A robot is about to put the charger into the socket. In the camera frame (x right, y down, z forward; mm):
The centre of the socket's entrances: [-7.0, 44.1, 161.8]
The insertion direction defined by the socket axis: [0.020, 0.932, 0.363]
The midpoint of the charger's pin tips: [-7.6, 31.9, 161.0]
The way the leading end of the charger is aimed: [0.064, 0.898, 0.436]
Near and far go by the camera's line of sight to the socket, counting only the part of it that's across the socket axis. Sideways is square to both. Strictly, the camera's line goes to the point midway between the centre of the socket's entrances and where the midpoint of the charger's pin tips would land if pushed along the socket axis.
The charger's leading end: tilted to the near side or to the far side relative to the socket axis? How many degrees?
far side, 4°
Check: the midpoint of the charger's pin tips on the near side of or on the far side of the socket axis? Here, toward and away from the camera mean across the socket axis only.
far side
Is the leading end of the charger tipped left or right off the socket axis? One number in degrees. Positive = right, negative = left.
3
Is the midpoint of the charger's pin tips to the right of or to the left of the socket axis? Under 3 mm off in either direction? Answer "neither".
neither
